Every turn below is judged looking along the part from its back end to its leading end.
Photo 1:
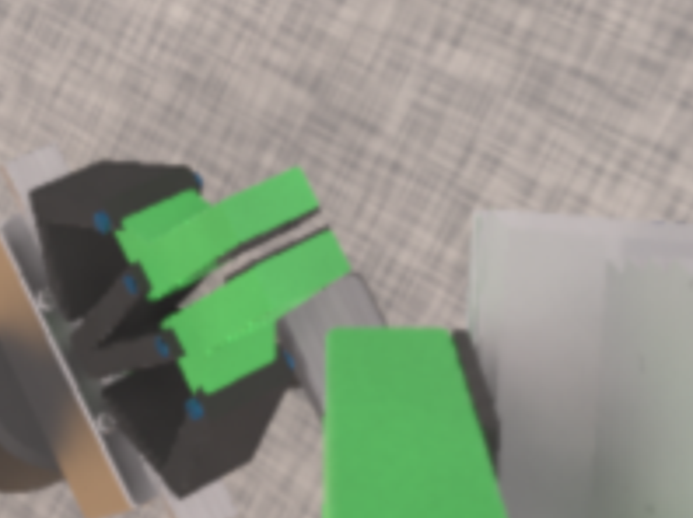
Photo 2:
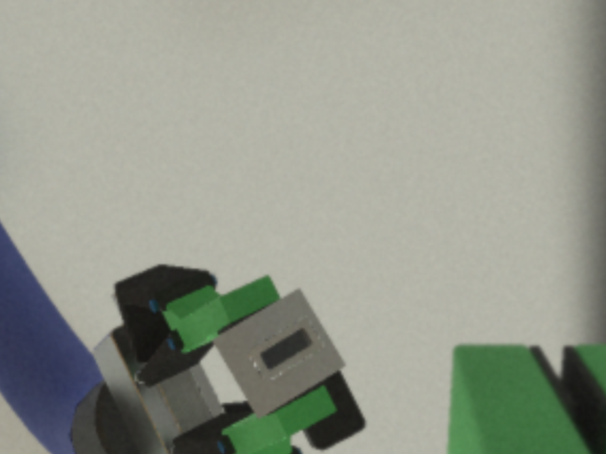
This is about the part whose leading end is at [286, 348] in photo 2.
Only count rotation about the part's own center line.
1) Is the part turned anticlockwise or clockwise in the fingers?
Clockwise
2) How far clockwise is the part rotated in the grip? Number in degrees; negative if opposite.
4
